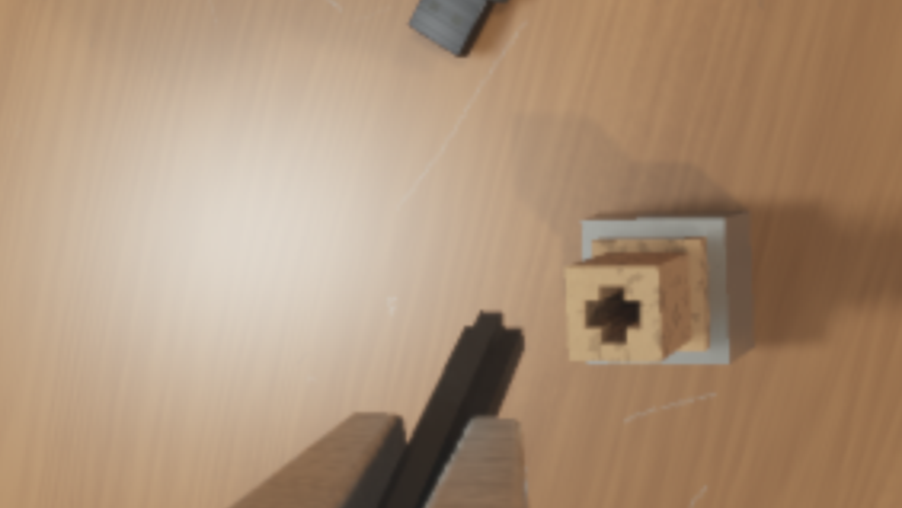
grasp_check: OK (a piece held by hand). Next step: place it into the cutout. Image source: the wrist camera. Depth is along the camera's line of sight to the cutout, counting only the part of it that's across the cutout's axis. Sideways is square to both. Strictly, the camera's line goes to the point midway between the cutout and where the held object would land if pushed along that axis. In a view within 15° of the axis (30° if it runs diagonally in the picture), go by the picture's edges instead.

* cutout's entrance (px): [612, 314]
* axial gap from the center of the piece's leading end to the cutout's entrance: 32.1 mm
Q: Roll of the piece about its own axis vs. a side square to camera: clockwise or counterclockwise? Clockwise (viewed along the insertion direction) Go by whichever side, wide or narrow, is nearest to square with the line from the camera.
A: counterclockwise
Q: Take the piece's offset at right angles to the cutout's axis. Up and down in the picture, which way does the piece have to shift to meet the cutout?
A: Down
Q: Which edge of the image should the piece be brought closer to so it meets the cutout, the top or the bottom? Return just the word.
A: bottom
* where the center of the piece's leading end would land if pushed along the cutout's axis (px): [572, 302]
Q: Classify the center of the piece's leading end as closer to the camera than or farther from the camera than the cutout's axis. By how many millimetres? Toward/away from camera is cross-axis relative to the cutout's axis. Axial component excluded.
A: farther, 4.7 mm
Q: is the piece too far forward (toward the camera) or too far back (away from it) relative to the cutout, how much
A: too far back, 4.7 mm
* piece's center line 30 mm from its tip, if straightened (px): [393, 380]
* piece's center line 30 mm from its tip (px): [430, 481]
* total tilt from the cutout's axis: 22°
